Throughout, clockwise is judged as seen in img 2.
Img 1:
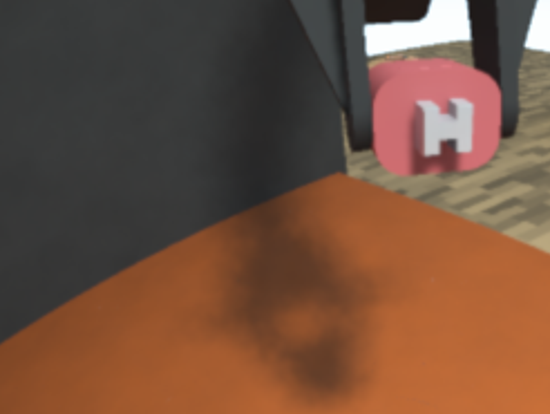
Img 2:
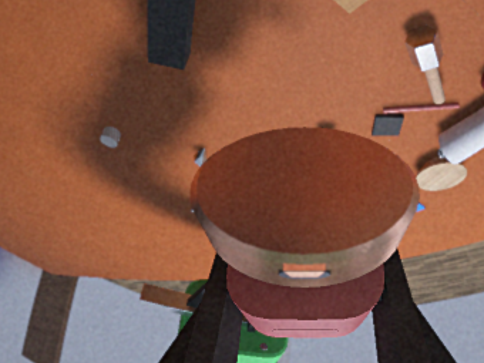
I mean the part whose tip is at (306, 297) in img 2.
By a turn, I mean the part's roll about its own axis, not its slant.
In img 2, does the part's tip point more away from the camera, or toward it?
Away
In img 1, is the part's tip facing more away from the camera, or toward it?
Toward
